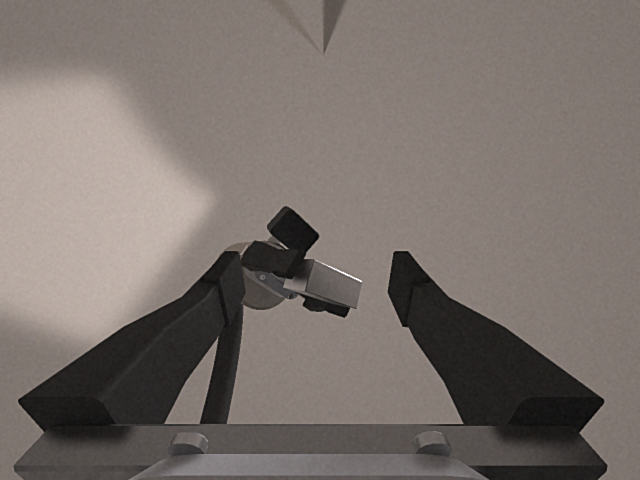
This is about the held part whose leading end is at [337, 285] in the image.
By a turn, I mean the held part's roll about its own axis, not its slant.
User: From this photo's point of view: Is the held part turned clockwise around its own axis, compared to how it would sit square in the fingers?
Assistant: no

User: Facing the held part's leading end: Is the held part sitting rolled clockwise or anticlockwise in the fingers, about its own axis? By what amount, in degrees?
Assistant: 13.5 deg anticlockwise

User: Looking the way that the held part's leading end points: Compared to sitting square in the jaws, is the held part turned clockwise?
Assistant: yes
